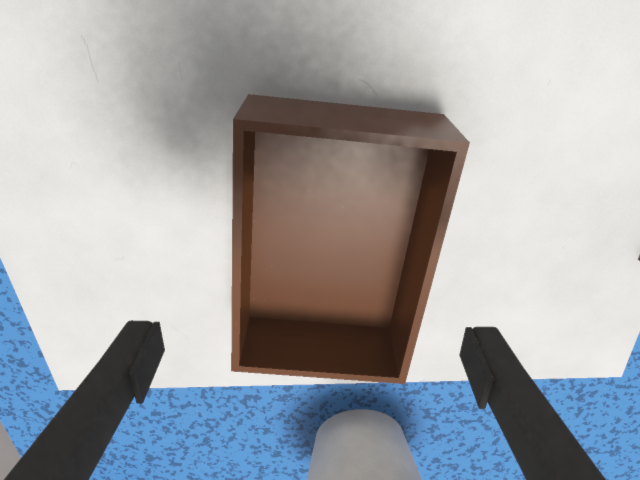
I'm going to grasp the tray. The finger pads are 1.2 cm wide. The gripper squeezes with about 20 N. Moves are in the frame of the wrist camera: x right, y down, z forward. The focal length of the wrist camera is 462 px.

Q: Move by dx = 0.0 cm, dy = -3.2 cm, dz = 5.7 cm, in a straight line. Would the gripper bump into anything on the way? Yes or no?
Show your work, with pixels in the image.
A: Path of the gripper's tip: [312, 338] to [314, 238]
Height above the table: 9.9 cm to 3.4 cm
After 5.8 cm, a finger hits the tray at [429, 260].
Answer: Yes
